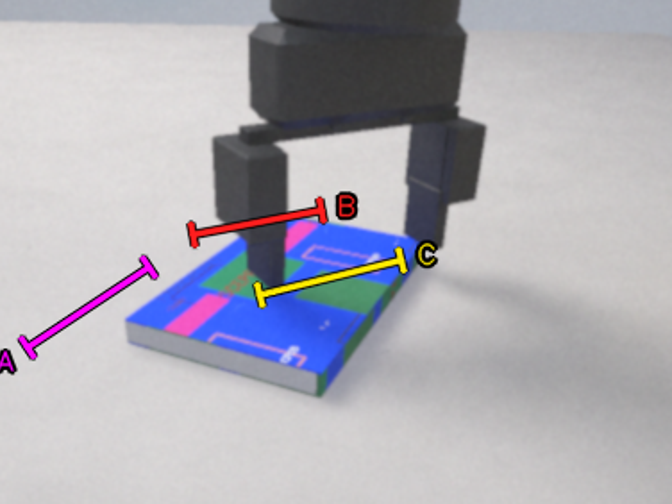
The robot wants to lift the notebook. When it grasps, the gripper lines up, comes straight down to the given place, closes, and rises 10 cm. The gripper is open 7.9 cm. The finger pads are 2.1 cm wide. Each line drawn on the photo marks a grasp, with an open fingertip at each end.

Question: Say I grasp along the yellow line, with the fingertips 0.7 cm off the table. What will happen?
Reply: A finger hits the notebook on the way in.
